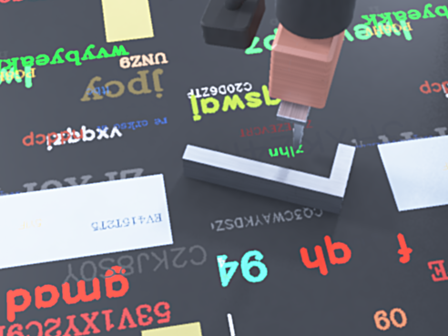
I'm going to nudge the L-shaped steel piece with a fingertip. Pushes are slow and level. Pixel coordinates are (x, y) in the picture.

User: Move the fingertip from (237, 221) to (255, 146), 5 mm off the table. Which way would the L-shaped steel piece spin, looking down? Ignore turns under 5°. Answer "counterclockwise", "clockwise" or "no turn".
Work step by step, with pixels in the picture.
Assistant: In the picture, it goes mostly up.
The center of mass is at (279, 177). Projected to the push's height, it's at (279, 183).
The push's line passes left of the center of mass.
Pushing up, left of the center of mass, turns it clockwise.
Answer: clockwise
